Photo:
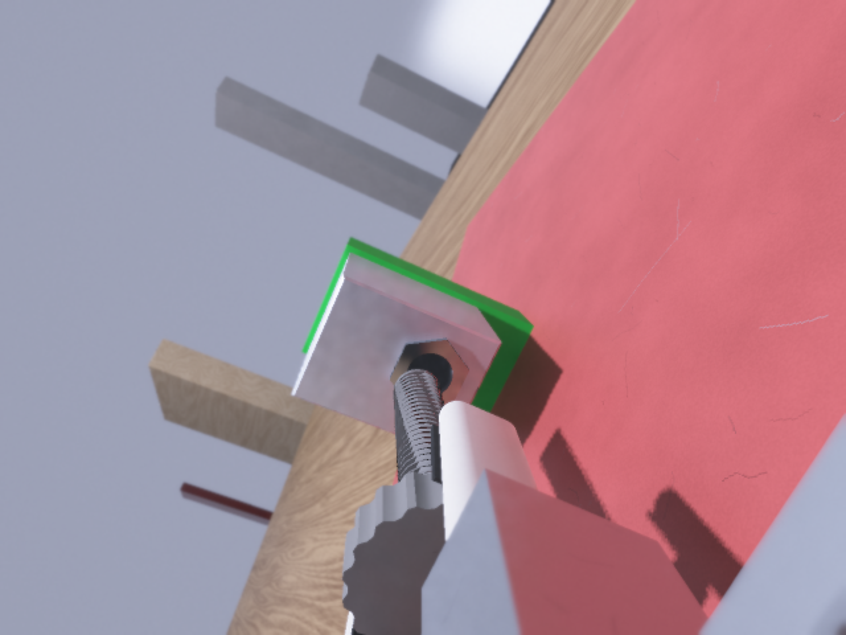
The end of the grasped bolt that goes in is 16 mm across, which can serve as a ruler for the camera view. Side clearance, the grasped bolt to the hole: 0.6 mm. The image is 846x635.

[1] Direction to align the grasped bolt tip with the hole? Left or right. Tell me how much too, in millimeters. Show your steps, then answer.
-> Tip at [416, 389], hole at [429, 375]
Gap along the axis ≈ 20.1 mm
Pushed straight in, it lands at [413, 369]
Its miss has a component of 14.8 px left
Scale that way ≈ 2.7 px/mm
Offset = 14.8 / 2.7 = 5.5 mm
=> right, 5.5 mm

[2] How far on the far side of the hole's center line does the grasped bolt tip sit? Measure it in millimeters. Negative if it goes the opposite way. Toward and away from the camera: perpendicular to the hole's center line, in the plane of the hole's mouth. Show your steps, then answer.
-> Tip at [416, 389], hole at [429, 375]
Gap along the axis ≈ 20.1 mm
Pushed straight in, it lands at [413, 369]
Its miss has a component of 9.5 px to the near side
Scale that way ≈ 2.53 px/mm
Offset = 9.5 / 2.53 = 3.8 mm
=> -3.8

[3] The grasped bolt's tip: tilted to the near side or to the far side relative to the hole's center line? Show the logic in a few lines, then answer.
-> If it were straight, the grasped bolt would be seen about 23° from end-on
It's seen about 26° from end-on
Its rear end leans 26 - 23 = 3° to the far side, so its tip points to the near side
=> near side

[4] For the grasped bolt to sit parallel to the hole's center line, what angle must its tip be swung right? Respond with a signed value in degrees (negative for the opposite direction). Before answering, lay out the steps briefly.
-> Tip at [416, 389]
50 mm back along its center line: [428, 477]
If it were straight, that would be at [430, 466]
The difference has a component of 4.0 px left
At about 4.02 px/mm, that's 4.0 / 4.02 = 1.0 mm
Its rear end leans asin(1.0 / 50) = 1° that way, so its tip points right
=> -1

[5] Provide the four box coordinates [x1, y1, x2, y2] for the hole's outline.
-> [406, 353, 452, 396]

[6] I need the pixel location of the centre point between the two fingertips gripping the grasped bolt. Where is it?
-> [432, 512]

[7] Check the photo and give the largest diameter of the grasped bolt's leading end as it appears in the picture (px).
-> 43 px

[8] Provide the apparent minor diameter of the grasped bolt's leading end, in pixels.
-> 39 px

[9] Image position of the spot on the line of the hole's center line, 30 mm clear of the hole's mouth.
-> [438, 408]

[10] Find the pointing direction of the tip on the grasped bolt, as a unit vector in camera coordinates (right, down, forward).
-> [-0.07, -0.31, 0.95]

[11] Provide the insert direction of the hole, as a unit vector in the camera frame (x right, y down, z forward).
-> [-0.08, -0.26, 0.96]
